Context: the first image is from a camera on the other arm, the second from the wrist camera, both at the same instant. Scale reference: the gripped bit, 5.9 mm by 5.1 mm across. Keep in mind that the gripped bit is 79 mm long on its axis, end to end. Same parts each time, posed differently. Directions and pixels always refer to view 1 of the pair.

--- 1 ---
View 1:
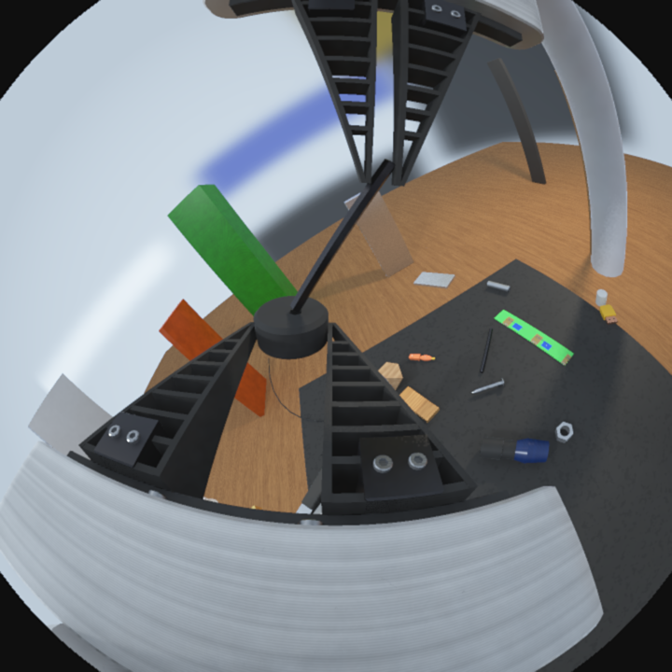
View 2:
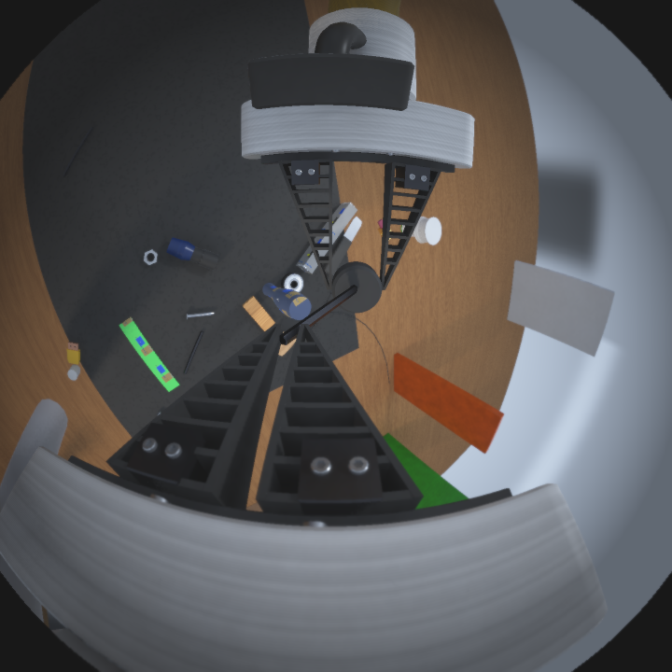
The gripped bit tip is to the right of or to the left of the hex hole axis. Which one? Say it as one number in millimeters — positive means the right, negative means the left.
-0.2

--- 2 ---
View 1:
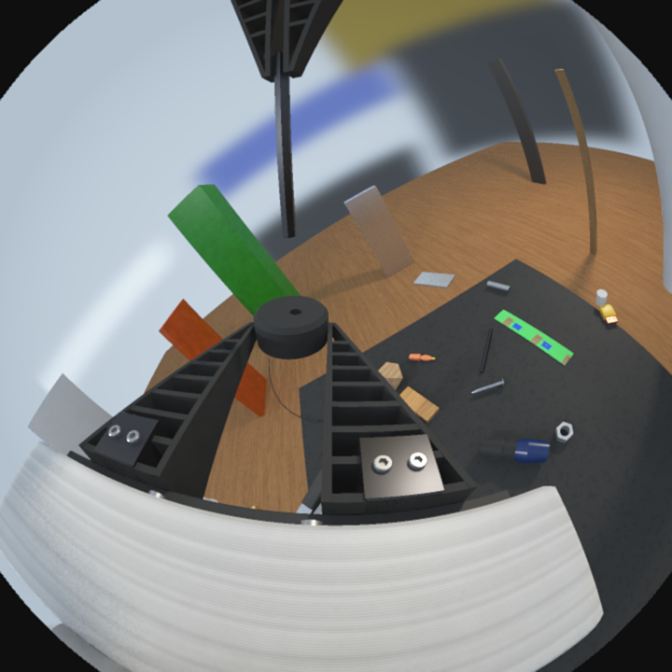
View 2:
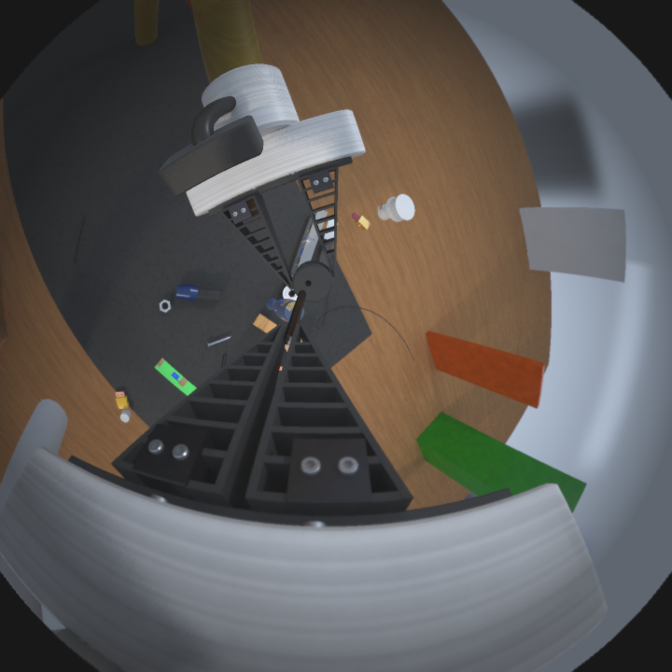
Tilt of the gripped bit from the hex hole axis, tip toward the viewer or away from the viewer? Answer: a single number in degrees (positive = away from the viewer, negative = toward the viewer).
2
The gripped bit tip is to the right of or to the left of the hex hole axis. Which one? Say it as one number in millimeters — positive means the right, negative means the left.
-0.8

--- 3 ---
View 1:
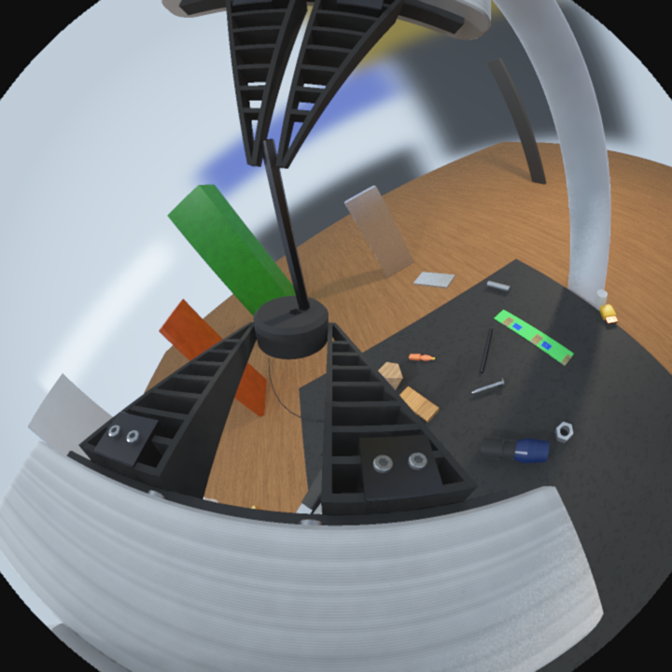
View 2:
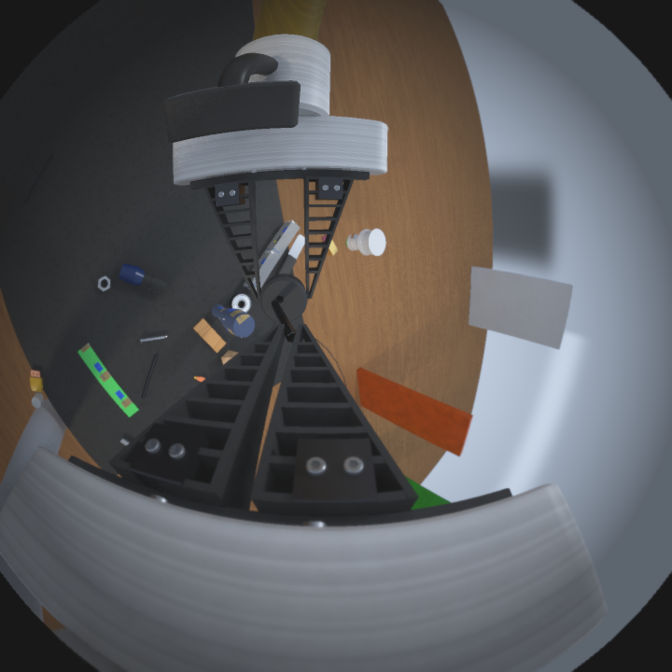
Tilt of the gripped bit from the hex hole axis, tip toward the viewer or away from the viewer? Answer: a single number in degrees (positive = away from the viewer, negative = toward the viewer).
3
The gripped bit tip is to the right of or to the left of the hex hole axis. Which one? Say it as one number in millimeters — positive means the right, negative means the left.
4.6
